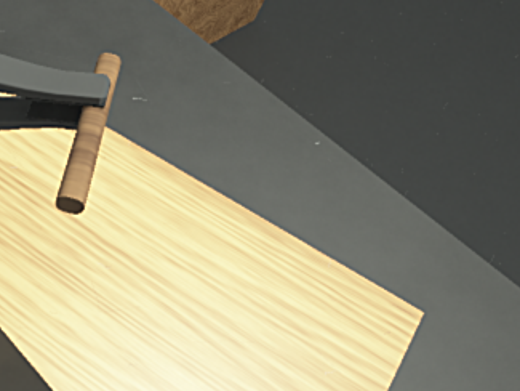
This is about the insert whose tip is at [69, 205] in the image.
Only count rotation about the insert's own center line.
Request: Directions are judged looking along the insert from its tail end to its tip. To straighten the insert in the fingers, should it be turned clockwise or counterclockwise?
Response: clockwise
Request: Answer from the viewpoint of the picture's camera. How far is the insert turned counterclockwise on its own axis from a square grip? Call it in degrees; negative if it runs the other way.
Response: -9.3
